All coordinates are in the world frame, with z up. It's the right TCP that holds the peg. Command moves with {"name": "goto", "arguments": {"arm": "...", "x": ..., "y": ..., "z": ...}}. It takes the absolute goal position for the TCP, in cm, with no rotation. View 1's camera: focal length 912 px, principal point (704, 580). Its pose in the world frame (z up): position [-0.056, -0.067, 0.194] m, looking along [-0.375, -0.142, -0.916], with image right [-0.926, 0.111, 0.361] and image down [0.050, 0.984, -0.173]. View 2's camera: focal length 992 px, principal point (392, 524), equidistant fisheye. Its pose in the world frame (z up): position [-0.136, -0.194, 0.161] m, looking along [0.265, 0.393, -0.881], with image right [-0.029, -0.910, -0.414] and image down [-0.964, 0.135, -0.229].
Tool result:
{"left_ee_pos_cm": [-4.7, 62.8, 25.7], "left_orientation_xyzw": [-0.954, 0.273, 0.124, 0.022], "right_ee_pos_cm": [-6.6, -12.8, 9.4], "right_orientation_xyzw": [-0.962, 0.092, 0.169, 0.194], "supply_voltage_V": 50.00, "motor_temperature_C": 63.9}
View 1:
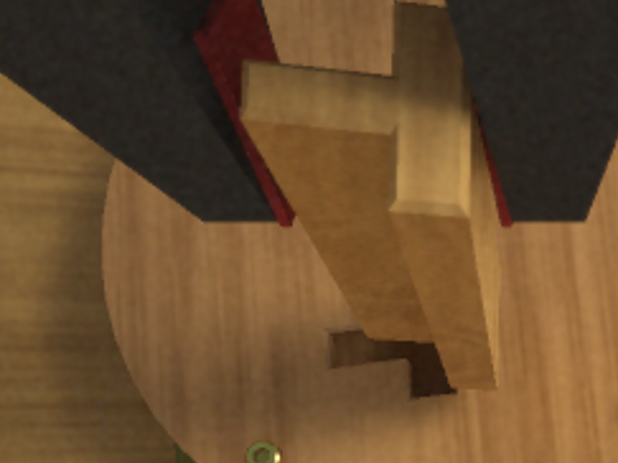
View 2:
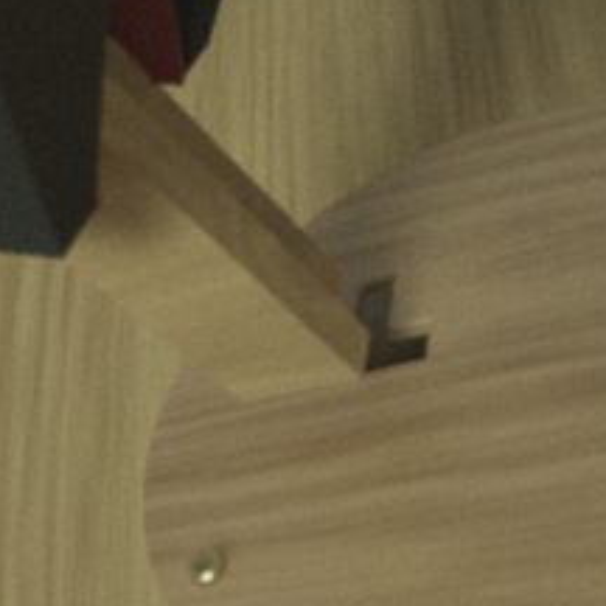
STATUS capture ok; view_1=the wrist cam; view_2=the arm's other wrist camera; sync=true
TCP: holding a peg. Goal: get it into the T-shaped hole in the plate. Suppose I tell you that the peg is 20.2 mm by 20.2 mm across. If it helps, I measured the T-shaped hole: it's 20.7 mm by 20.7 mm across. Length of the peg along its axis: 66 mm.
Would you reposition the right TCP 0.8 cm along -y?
{"name": "goto", "arguments": {"arm": "right", "x": -6.6, "y": -13.6, "z": 9.4}}
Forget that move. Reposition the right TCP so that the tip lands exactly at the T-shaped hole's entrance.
{"name": "goto", "arguments": {"arm": "right", "x": -6.0, "y": -13.0, "z": 8.2}}
